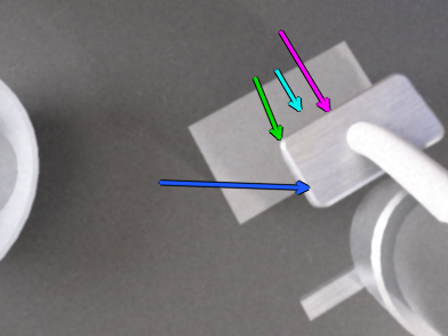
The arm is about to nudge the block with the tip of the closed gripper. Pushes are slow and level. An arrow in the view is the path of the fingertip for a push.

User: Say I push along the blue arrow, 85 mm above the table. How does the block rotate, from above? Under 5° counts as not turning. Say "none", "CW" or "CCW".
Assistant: CCW
